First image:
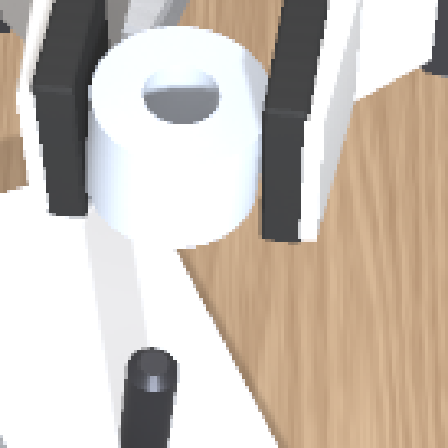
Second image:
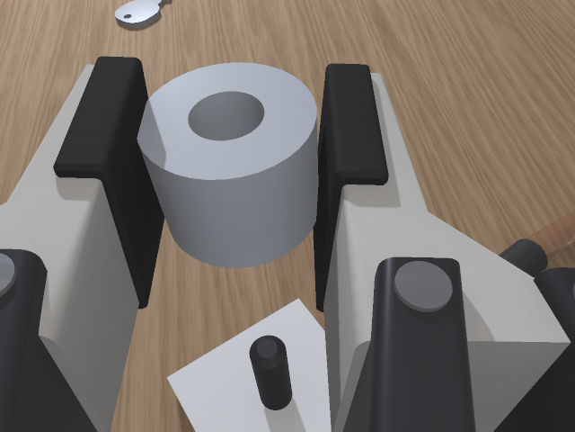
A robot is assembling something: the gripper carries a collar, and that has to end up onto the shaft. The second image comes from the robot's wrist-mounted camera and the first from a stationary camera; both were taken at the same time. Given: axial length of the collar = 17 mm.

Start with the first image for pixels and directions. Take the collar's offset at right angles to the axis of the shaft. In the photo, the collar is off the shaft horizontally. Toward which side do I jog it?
The right side
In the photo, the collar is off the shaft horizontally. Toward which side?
The left side
